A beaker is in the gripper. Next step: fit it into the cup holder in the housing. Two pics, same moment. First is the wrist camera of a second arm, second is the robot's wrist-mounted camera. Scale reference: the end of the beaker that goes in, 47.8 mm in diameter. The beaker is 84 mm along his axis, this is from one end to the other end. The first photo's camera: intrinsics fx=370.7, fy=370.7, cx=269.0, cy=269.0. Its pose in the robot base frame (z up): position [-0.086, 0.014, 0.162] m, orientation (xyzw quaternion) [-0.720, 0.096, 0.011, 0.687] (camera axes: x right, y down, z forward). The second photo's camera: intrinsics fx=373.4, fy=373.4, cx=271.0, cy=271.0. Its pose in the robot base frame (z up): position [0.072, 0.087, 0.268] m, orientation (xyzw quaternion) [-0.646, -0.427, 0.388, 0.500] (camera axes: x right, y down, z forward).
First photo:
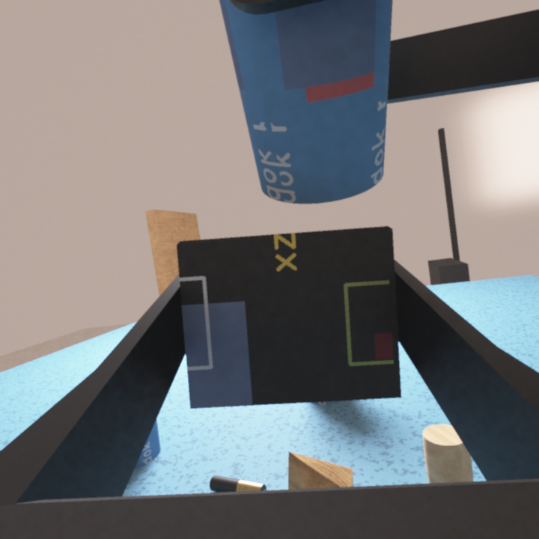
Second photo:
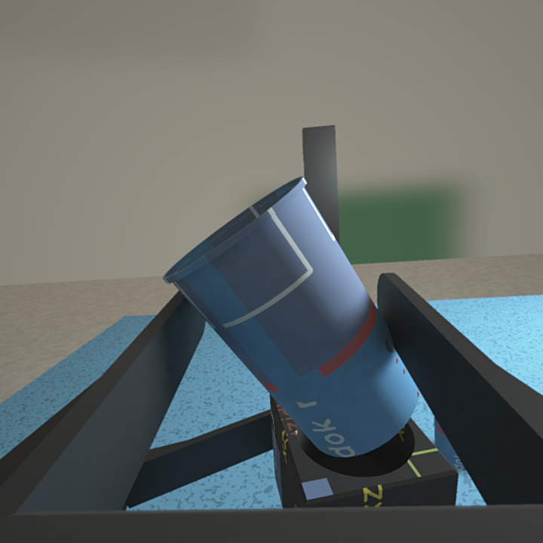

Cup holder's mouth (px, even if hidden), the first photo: [296, 235]
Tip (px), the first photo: [320, 177]
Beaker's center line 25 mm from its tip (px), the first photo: [314, 110]
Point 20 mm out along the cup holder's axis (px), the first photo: [293, 185]
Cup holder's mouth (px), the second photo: [353, 431]
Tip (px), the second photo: [360, 402]
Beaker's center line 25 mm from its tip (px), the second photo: [326, 355]
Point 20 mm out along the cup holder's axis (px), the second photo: [353, 390]
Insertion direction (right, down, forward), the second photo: [0.06, 0.96, 0.27]
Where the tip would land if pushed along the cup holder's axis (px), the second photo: [360, 449]
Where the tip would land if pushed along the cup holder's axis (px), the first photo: [323, 233]
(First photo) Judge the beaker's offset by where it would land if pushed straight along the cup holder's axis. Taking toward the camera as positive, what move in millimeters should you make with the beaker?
-0.9 mm
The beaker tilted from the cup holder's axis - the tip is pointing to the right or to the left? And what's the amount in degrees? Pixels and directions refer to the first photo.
2 degrees right
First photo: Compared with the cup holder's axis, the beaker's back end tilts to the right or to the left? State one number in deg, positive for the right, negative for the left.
-2
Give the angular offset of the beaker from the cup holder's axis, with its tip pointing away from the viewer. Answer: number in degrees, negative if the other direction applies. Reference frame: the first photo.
+32
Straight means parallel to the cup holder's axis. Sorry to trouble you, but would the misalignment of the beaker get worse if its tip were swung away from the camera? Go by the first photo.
Yes
